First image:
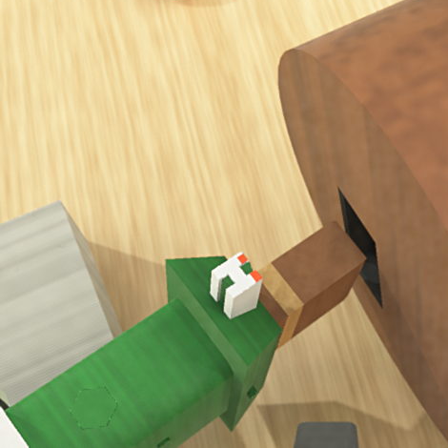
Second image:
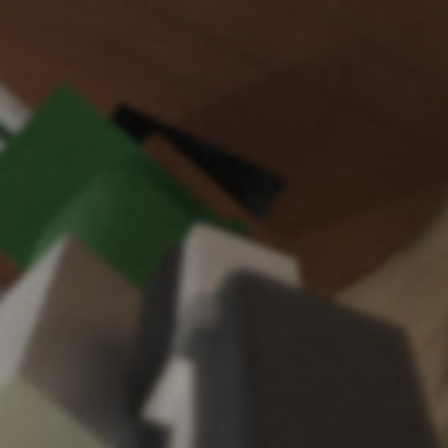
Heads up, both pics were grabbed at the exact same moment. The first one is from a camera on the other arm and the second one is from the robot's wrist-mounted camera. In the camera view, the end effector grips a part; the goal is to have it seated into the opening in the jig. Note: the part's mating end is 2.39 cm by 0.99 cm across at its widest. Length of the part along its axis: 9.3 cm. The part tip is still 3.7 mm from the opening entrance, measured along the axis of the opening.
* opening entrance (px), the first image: (361, 251)
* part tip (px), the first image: (342, 259)
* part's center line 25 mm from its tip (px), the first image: (237, 333)
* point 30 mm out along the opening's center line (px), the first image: (221, 325)
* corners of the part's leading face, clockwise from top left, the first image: (335, 220), (366, 258), (347, 295), (320, 261)
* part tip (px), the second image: (192, 206)
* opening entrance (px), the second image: (183, 177)
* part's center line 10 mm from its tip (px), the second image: (190, 230)
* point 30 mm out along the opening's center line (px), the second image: (171, 296)
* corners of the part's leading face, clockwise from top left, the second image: (157, 134), (270, 233), (227, 276), (114, 179)
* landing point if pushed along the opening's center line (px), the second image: (194, 193)
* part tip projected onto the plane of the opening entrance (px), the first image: (358, 251)

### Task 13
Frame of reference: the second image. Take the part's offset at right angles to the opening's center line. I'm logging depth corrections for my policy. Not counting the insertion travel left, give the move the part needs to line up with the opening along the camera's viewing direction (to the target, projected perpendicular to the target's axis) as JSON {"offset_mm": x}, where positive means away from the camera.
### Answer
{"offset_mm": -2.6}

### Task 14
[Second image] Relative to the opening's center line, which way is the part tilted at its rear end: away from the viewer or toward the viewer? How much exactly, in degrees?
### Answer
toward, 12°

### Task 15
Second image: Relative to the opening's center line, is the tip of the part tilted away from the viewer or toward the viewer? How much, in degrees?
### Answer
away, 12°

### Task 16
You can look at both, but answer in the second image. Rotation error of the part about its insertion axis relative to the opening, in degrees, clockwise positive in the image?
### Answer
+15
